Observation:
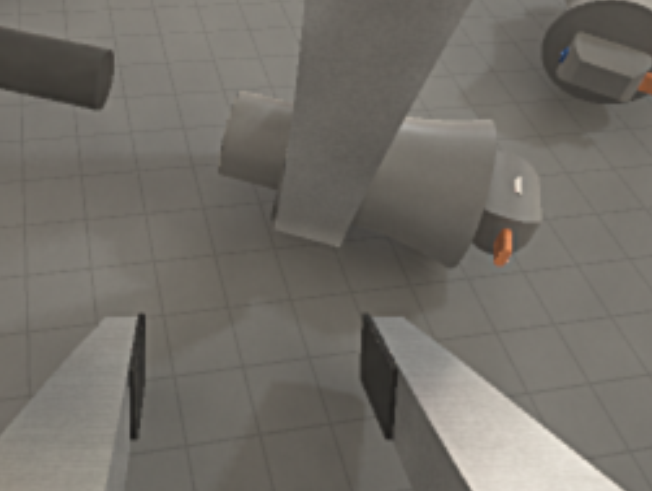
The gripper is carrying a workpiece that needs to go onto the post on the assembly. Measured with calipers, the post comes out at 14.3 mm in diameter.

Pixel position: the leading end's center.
[229, 132]
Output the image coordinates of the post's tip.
[104, 80]
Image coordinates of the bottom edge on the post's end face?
[98, 111]
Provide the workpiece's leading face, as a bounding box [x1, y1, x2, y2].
[217, 89, 241, 174]
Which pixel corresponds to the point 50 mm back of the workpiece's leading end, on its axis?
[444, 188]
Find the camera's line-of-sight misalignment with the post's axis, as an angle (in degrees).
75°
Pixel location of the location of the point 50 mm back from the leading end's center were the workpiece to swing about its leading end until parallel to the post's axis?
[445, 180]
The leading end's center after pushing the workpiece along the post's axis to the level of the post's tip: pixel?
[108, 105]
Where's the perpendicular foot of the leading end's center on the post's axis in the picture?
[231, 108]
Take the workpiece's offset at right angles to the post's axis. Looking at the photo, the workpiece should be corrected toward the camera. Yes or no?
Yes
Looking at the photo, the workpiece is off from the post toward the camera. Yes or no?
No
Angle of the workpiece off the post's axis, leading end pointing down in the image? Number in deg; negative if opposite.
-2
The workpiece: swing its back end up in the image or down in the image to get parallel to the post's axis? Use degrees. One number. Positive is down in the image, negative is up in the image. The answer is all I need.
-2
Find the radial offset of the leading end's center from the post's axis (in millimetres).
10 mm
